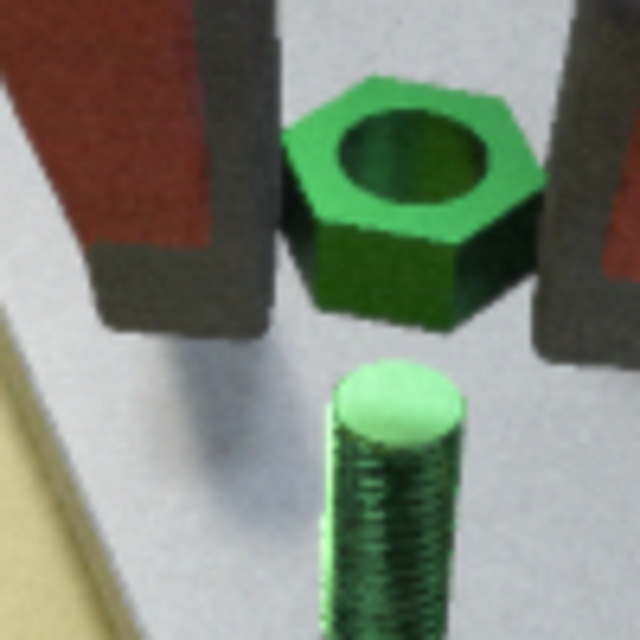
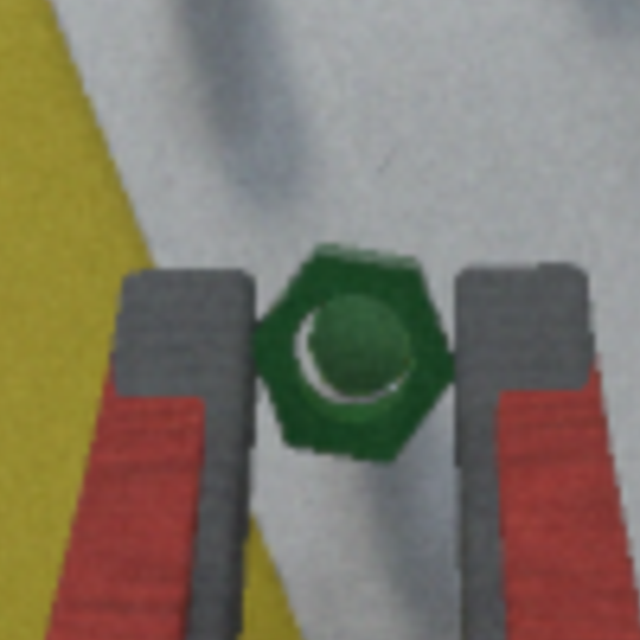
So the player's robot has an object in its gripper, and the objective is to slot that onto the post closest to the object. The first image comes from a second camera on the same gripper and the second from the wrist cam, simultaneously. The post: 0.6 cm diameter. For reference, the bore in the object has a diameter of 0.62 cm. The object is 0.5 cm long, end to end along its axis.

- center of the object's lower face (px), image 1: (406,253)
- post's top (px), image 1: (398,402)
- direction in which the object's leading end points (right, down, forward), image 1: [-0.05, 0.69, 0.72]
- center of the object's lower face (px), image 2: (354,342)
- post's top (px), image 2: (359,342)
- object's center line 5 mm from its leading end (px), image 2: (353,358)
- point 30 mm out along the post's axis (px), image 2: (344,421)
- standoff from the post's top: 7.4 mm
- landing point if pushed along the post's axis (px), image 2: (358,326)
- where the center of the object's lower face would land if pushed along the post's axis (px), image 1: (397,389)

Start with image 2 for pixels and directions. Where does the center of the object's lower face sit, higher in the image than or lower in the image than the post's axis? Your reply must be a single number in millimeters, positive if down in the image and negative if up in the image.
-0.8
